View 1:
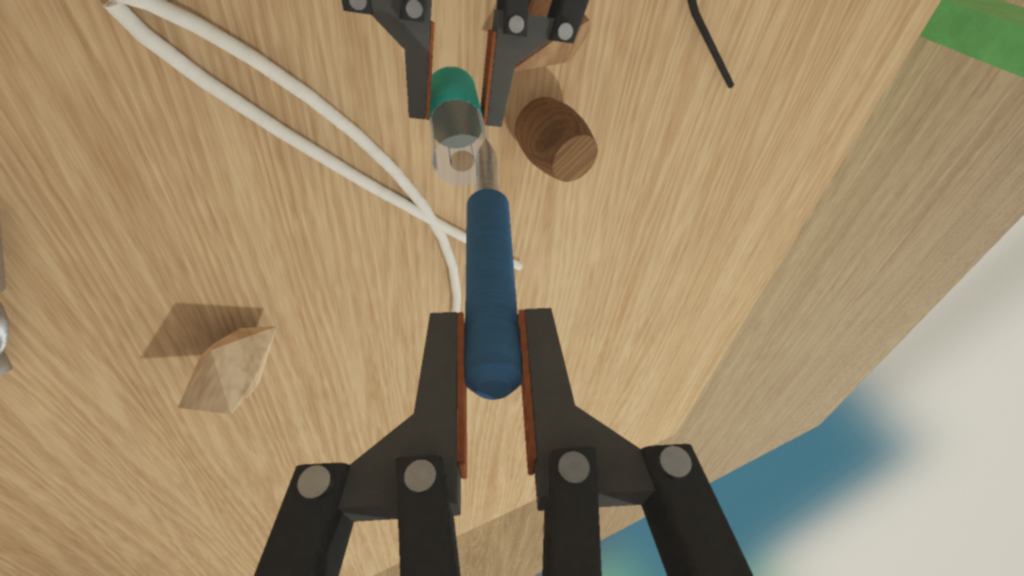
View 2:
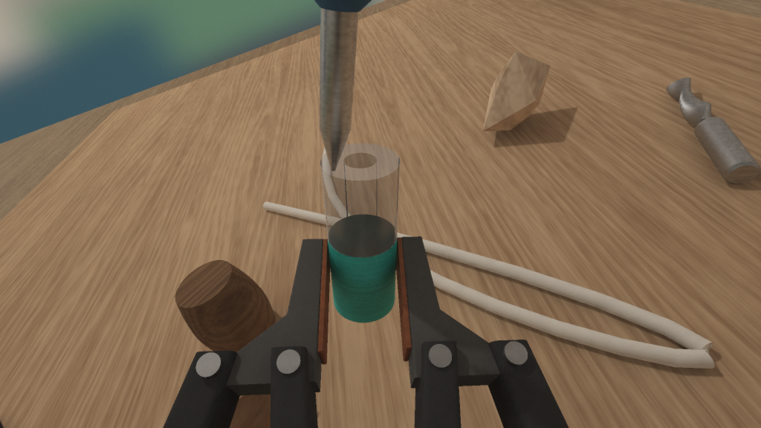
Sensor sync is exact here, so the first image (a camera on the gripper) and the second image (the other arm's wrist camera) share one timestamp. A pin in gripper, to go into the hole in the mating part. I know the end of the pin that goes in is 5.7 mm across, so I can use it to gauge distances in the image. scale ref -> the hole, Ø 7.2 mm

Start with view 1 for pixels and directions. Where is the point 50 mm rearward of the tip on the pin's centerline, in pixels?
x=489, y=266
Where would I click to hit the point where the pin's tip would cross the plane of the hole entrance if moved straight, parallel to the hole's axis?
x=484, y=134
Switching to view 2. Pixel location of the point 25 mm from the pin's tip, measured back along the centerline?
x=339, y=26
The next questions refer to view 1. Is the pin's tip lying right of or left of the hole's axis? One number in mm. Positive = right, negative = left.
+7.6
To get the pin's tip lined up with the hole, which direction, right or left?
Left
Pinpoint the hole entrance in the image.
x=462, y=161
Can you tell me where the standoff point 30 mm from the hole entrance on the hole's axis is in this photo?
x=472, y=228
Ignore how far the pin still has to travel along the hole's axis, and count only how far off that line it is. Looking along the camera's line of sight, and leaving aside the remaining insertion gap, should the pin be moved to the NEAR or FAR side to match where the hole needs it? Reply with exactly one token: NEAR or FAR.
FAR
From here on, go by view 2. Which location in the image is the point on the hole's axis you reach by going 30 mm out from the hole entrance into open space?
x=355, y=2
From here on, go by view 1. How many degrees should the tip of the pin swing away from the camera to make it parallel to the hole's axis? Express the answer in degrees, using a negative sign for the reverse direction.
-1
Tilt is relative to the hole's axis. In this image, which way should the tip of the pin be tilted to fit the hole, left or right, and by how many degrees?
Left, 6 degrees
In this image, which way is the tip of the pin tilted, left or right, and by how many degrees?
Right, 6 degrees
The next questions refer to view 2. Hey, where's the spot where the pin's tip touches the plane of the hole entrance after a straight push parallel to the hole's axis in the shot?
x=334, y=182
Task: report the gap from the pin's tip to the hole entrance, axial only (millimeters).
2.9 mm
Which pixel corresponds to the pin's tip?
x=333, y=170
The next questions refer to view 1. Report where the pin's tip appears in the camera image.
x=485, y=139
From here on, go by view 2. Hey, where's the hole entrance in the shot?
x=360, y=160
